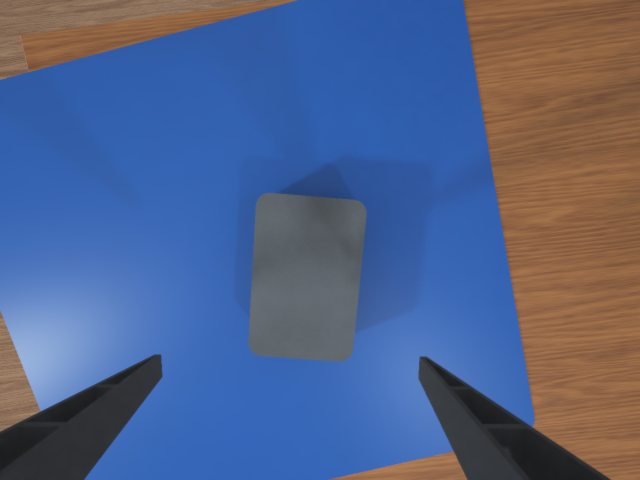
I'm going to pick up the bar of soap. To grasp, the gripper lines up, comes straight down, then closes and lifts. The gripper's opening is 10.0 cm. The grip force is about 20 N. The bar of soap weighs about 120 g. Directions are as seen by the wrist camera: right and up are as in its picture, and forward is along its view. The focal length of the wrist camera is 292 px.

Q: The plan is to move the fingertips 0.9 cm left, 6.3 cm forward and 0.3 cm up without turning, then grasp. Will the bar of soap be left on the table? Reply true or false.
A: false

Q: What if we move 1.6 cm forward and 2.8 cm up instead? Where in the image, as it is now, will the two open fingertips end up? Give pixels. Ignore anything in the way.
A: [181, 287] and [406, 289]

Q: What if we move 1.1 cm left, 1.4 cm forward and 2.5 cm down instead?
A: [155, 408] and [383, 409]

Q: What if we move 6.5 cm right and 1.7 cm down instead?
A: [329, 408] and [585, 409]

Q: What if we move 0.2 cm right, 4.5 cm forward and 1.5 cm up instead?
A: [210, 302] and [394, 304]
